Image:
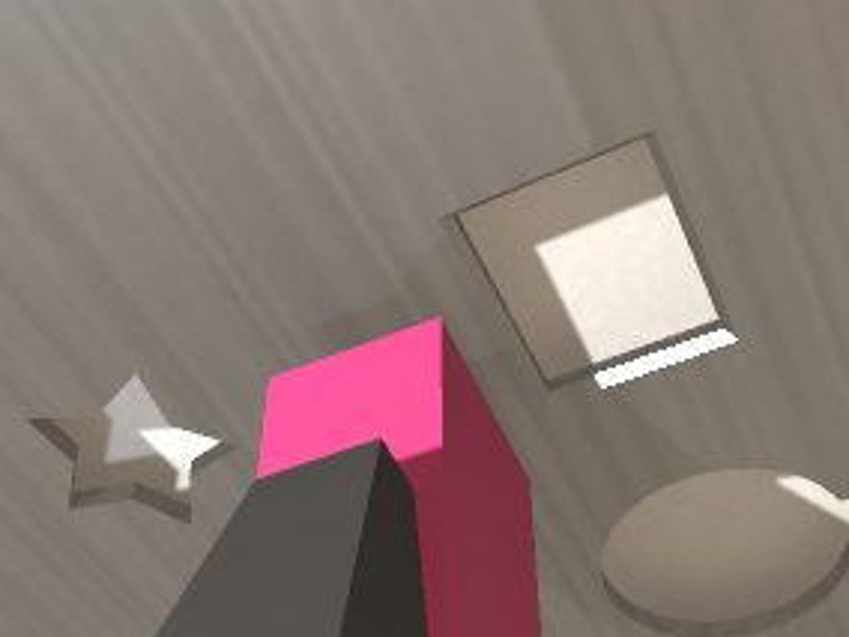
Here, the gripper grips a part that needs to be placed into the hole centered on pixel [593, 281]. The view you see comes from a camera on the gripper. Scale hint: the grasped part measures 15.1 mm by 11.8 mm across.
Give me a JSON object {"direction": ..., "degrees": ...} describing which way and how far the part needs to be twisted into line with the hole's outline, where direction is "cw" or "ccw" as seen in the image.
{"direction": "ccw", "degrees": 2}

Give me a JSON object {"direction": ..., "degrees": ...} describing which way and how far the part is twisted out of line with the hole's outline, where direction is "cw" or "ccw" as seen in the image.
{"direction": "cw", "degrees": 2}

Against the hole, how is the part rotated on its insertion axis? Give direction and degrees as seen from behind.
Clockwise 2°

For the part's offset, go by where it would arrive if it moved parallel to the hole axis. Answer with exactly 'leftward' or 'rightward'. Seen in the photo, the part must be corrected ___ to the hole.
rightward

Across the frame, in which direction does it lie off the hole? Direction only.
left

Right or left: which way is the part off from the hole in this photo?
It's off to the left.

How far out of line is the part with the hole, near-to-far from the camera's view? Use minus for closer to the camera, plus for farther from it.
+7 mm
